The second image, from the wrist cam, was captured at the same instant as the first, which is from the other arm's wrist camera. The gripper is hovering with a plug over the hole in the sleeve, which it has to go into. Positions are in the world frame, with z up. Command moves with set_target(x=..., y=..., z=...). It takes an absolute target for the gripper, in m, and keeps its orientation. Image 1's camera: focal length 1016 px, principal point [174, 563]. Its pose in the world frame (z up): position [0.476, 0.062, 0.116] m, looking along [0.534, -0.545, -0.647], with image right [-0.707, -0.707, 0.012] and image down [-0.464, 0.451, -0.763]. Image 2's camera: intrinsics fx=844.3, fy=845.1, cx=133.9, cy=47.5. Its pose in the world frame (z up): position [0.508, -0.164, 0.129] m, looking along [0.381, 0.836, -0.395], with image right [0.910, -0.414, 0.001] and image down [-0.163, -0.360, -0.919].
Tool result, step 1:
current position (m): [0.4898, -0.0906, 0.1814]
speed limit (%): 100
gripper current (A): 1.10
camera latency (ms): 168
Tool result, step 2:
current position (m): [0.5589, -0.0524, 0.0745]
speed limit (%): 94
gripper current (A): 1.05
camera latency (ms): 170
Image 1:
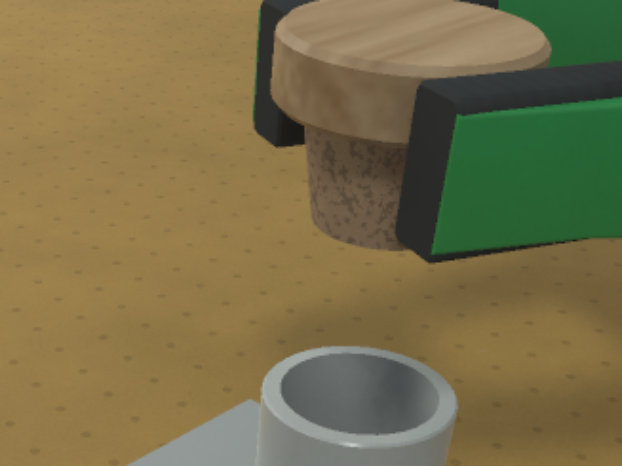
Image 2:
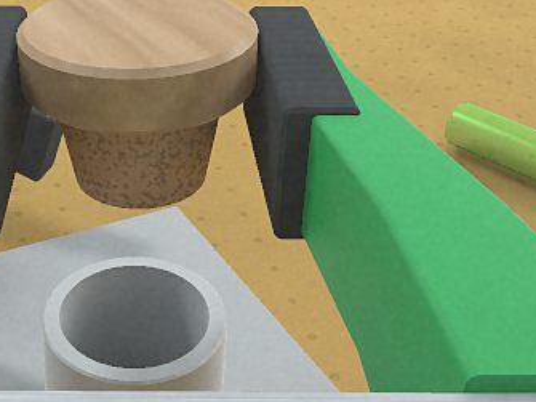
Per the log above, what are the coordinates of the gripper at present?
[0.5589, -0.0524, 0.0745]
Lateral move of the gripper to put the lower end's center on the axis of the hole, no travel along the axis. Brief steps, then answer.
Now at [0.5589, -0.0524, 0.0745]
Move by [-0.0009, 0.0005, 0.0000]
x: 0.5589 - 0.0009 = 0.5580
y: -0.0524 + 0.0005 = -0.0519
z: 0.0745 + 0.0000 = 0.0745
Final answer: set_target(x=0.5580, y=-0.0519, z=0.0745)
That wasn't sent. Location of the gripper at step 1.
[0.4898, -0.0906, 0.1814]
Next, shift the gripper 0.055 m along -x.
set_target(x=0.5039, y=-0.0524, z=0.0745)
